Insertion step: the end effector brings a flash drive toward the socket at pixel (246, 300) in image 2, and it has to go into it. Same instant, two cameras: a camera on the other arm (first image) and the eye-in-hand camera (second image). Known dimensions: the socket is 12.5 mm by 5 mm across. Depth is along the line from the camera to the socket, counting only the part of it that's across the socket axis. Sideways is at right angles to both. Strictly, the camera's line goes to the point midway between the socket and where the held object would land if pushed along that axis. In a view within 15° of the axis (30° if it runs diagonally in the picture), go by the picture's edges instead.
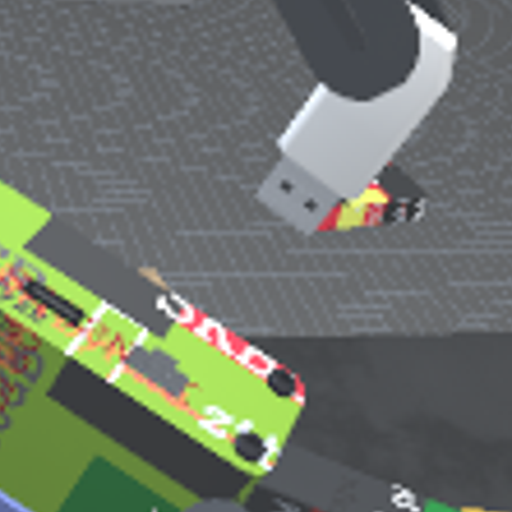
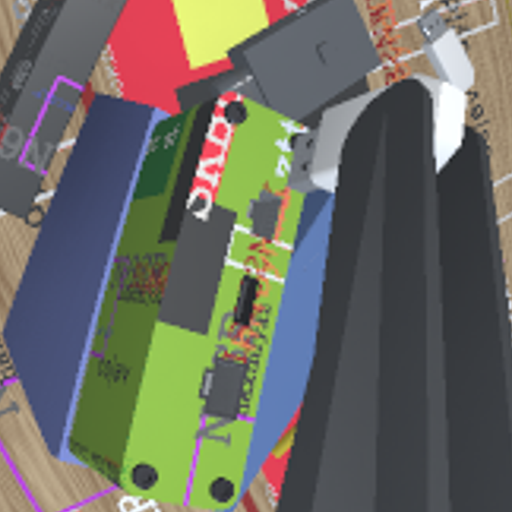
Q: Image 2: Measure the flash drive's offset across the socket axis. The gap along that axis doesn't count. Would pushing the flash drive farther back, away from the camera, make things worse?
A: No
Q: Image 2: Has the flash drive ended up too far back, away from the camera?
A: No
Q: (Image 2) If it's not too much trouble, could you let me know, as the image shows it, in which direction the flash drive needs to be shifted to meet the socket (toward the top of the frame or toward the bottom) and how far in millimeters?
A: Toward the bottom of the frame, 30 mm
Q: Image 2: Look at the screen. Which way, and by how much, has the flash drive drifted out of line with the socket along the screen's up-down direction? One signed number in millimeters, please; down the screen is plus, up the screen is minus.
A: -30 mm
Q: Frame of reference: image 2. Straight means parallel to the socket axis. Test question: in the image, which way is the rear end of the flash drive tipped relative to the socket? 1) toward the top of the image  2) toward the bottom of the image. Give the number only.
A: 1
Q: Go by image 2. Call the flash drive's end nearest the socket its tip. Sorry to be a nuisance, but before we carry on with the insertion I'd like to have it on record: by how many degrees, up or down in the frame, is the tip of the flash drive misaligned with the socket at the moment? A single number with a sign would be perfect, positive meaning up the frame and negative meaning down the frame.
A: -3°
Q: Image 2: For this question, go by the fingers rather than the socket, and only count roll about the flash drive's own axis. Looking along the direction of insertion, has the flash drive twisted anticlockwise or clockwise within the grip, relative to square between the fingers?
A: anticlockwise
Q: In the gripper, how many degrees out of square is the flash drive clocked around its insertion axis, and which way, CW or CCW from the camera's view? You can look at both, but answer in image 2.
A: 13° CCW
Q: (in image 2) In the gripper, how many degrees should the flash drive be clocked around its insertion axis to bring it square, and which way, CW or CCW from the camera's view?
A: 13° CW
